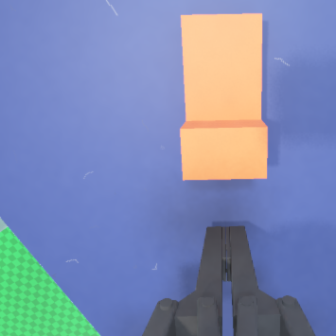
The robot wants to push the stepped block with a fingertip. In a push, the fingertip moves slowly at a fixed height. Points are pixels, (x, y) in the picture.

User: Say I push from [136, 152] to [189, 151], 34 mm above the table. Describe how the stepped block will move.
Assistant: It slides, and turns counterclockwise by about 15° (seen from above).
